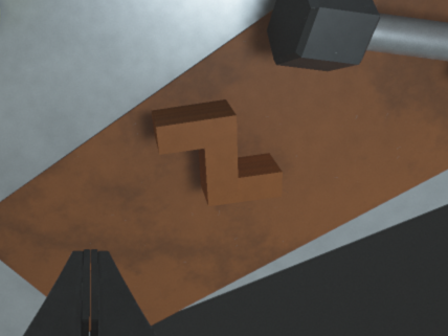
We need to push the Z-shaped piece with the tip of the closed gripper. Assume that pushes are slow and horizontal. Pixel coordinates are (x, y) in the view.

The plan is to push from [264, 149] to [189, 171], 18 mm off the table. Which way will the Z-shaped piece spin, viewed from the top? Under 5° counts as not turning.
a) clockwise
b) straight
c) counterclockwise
a
